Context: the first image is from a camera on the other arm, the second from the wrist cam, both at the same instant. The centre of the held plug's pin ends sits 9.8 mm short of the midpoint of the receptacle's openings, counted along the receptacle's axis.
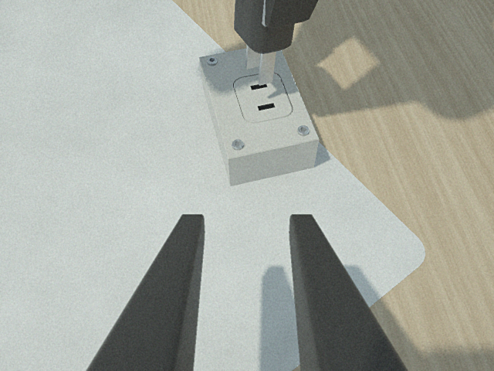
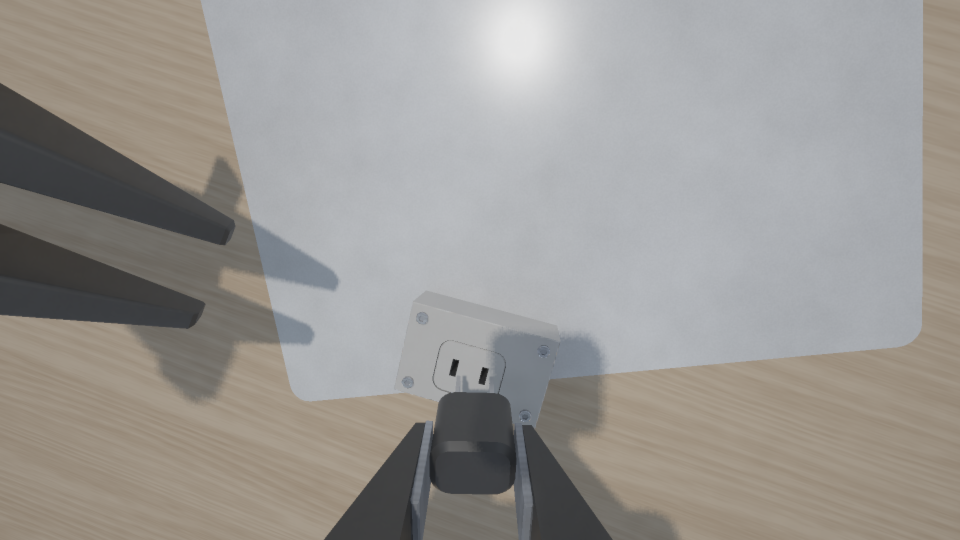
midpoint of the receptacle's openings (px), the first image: [262, 96]
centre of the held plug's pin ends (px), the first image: [258, 75]
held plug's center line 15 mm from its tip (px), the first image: [261, 45]
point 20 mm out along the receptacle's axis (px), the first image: [263, 64]
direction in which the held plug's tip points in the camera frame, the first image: [-0.06, 0.66, 0.75]
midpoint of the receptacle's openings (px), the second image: [468, 371]
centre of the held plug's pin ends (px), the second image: [474, 382]
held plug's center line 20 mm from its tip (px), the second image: [474, 415]
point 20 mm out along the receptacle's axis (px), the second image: [460, 394]
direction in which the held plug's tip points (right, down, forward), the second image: [0.00, -0.31, 0.95]
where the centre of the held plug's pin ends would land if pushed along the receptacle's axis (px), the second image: [478, 372]
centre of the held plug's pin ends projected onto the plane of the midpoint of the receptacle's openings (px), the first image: [258, 90]

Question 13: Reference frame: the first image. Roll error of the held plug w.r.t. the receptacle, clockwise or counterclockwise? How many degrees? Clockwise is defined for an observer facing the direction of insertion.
counterclockwise, 12 degrees

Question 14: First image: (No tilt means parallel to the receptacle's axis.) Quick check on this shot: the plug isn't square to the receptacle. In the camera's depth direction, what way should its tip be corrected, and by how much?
Away from the camera, 10°

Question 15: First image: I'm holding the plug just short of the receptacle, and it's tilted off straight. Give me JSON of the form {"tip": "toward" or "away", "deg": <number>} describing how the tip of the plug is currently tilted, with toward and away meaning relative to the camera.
{"tip": "toward", "deg": 10}

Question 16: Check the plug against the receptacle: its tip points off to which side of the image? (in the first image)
Left

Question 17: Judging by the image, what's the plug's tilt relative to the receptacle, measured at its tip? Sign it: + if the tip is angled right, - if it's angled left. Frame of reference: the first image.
-4°

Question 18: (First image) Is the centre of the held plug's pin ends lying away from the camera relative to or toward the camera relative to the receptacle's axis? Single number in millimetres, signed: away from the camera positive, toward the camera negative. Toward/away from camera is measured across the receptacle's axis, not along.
3.4

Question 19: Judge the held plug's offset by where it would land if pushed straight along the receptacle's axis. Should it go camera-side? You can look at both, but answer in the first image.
Yes.

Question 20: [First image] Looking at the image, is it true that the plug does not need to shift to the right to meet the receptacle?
No
